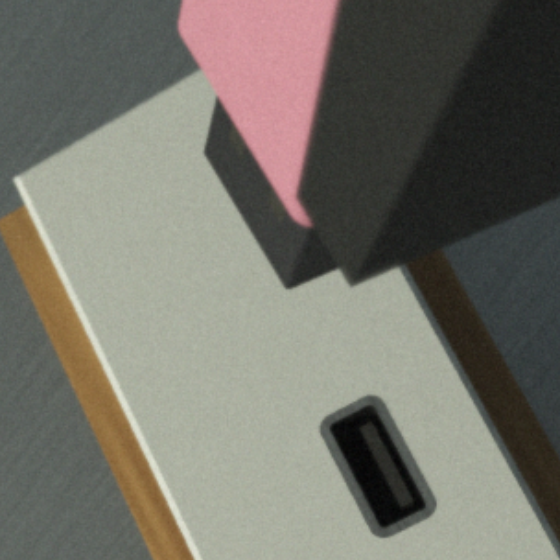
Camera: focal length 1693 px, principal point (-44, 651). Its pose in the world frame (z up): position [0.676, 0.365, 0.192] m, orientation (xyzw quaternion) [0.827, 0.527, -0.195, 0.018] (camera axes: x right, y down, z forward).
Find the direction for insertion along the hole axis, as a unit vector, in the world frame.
[0.00, 0.00, -1.00]
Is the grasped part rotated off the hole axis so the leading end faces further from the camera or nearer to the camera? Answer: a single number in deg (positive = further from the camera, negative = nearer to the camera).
-1
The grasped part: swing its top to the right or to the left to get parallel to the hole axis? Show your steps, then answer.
Leading end at (272, 209)
10 mm back along its center line: (301, 118)
If it were straight, that would be at (244, 142)
The difference has a component of 61.0 px to the right
At about 16.84 px/mm, that's 61.0 / 16.84 = 3.6 mm
Its top leans asin(3.6 / 10) = 21° that way, so its leading end points to the left
Final answer: left
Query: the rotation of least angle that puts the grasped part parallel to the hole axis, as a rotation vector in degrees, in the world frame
[21, -1, 0]
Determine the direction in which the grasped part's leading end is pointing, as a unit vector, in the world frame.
[-0.01, -0.36, -0.93]
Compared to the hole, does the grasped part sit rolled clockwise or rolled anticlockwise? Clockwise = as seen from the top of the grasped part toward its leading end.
anticlockwise
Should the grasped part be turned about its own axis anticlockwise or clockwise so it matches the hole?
clockwise
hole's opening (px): (377, 466)
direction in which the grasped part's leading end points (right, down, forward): [0.00, 0.31, 0.95]
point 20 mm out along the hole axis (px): (352, 405)
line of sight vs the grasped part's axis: 34 degrees
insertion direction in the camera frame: [0.34, 0.18, 0.92]
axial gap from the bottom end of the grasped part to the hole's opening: 62.5 mm
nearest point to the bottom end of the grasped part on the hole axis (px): (272, 209)
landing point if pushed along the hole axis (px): (377, 465)
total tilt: 21 degrees
